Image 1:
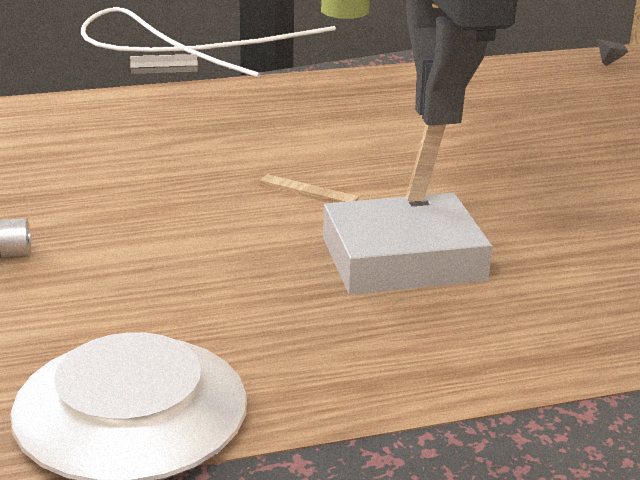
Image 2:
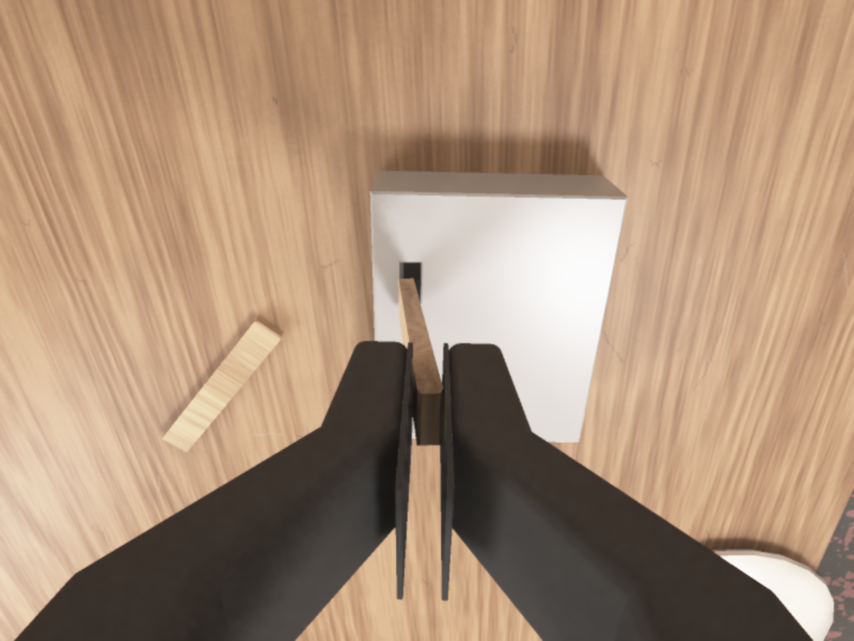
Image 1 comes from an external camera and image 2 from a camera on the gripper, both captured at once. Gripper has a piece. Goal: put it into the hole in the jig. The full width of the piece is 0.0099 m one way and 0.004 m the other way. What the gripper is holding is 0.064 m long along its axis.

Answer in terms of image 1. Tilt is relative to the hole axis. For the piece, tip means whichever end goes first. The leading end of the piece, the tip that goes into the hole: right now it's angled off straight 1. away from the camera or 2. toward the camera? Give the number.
1

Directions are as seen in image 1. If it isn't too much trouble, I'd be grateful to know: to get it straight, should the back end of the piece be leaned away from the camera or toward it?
Away

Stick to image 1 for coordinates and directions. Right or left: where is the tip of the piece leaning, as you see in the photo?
left

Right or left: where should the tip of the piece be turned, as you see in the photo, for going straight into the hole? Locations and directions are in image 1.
right

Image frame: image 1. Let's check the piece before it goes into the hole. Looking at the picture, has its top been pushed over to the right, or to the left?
Right

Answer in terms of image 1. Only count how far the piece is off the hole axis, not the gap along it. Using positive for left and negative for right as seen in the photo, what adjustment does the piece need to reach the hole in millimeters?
-3.3 mm

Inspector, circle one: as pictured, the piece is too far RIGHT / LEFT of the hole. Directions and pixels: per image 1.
Left

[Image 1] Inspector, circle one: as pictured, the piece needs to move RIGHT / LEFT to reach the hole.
Right
